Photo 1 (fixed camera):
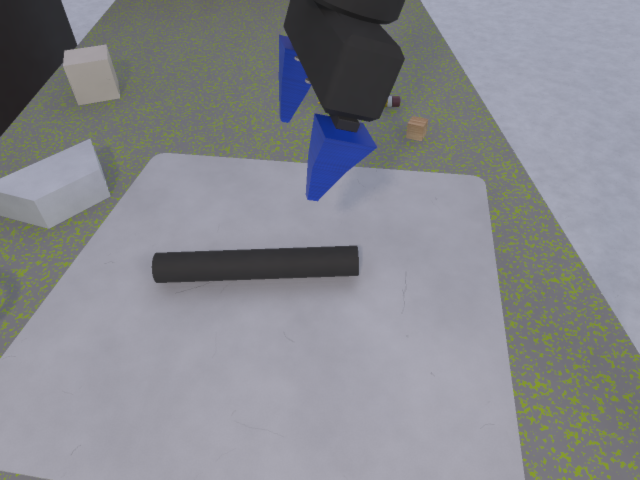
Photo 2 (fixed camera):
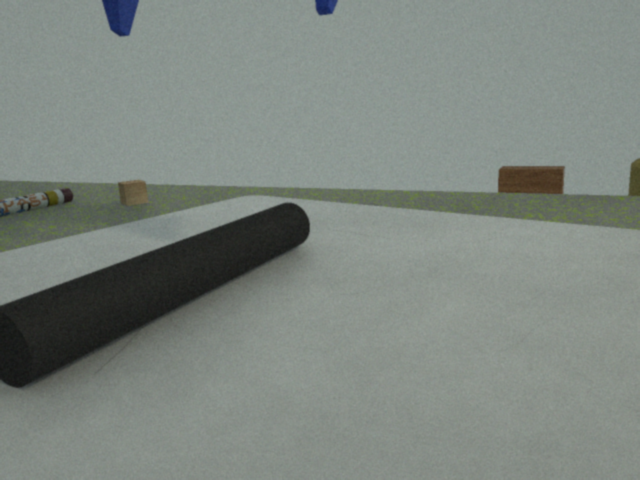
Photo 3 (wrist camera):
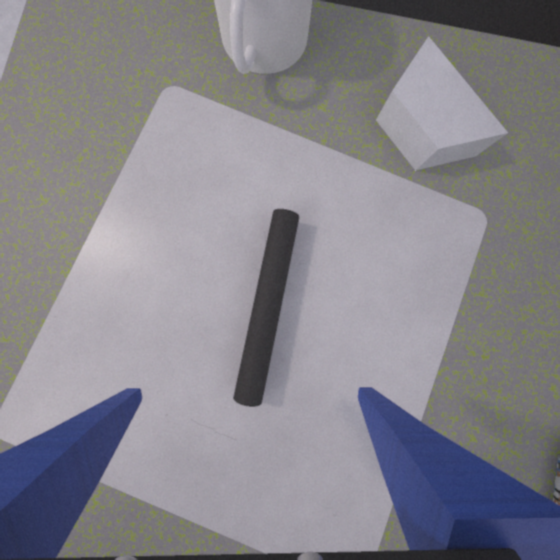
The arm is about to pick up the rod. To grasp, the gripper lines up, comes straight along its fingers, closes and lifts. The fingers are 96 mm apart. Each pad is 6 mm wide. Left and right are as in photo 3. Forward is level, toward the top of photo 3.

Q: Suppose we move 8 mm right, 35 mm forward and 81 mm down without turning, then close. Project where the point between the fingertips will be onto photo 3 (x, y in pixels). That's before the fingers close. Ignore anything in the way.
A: (271, 308)

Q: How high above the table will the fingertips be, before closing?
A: 34 mm

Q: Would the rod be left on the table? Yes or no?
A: Yes

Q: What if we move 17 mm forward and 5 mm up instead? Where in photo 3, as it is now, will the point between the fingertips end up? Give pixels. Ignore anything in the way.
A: (250, 355)

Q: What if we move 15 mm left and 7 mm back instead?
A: (217, 409)

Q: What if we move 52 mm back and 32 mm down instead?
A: (255, 468)

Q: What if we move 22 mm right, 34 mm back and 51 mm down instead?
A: (292, 417)
